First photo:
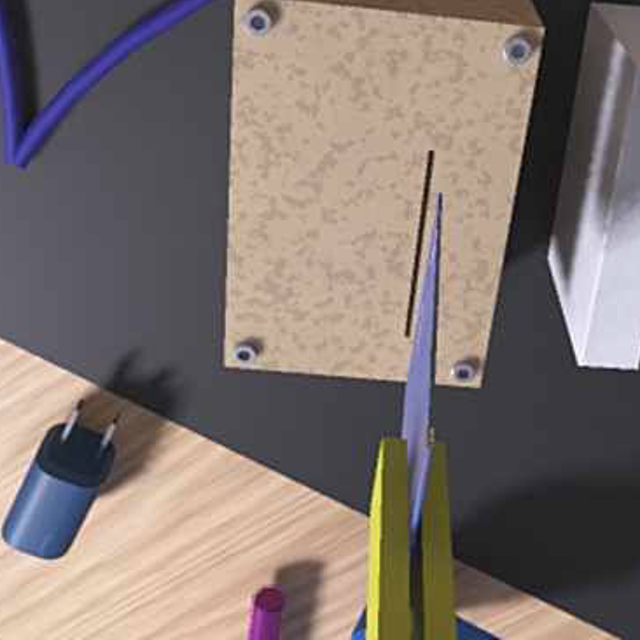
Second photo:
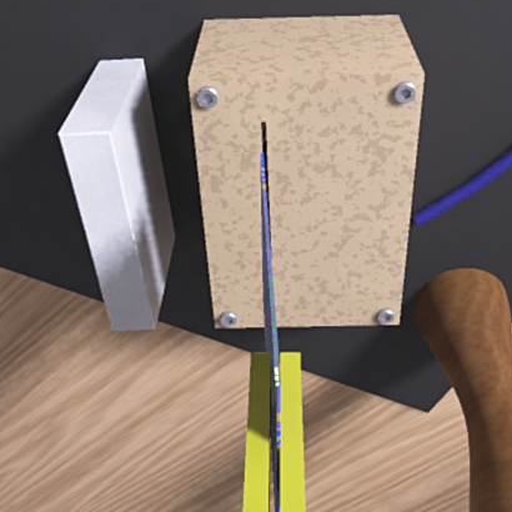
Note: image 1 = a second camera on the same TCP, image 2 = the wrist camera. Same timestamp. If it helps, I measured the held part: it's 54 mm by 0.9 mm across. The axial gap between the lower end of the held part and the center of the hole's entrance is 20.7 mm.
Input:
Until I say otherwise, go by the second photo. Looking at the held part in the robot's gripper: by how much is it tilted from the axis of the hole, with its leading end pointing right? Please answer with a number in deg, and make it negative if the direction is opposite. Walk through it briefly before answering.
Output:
Leading end at [263, 229]
50 mm back along its center line: [270, 347]
If it were straight, that would be at [258, 348]
The difference has a component of 11.5 px right
At about 4.05 px/mm, that's 11.5 / 4.05 = 2.8 mm
Its rear end leans asin(2.8 / 50) = 3° that way, so its leading end points left
So: -3
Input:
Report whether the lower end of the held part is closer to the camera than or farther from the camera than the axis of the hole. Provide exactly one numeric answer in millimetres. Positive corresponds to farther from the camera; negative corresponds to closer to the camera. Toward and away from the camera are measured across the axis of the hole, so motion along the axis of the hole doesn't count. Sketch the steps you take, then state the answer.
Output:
The second photo: leading end at [263, 229], hole at [266, 195]
The first photo: leading end at [423, 294], hole at [418, 248]
Let g be the gap along the axis, d the offset away from the second photo's camera, and s the offset to the right in the second photo
s ≈ -0.9 mm
In the second photo it looks 10.5 mm out along the axis: 0.55 g + 0.84 d = 10.5
In the first photo it looks 11.0 mm out along the axis: 0.48 g - 0.86 d - 0.19 s = 11.0
Solving: g = 20.7 mm, d = -1.0 mm
So: -1.0
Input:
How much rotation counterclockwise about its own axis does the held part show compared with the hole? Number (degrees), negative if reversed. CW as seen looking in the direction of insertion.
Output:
-1
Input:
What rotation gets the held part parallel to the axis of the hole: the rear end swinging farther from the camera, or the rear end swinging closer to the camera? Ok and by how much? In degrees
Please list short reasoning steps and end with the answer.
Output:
If it were straight, the held part would be seen about 36° from end-on
It's seen about 36° from end-on
Its rear end leans 36 - 36 = 0°
So: 0 degrees
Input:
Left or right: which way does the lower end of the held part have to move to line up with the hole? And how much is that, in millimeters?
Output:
Right, 0.9 mm
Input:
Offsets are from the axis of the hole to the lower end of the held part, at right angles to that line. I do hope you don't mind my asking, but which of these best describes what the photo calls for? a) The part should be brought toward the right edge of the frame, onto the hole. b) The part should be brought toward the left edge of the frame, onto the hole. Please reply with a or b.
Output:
a
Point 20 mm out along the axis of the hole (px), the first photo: [420, 289]
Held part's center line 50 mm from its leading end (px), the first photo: [414, 431]
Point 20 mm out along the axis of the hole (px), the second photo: [265, 230]
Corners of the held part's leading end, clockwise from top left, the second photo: [260, 156], [263, 156], [265, 292], [262, 292]
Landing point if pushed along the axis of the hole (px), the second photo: [264, 192]
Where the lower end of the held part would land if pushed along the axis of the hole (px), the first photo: [421, 252]
